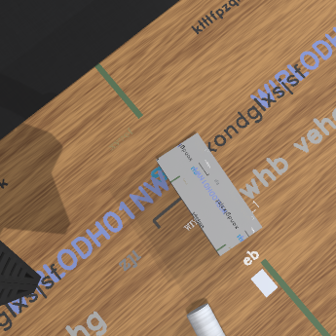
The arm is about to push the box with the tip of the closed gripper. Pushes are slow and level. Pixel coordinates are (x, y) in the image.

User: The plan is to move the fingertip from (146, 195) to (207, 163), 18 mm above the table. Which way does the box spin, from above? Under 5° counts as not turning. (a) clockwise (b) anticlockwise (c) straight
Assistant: a
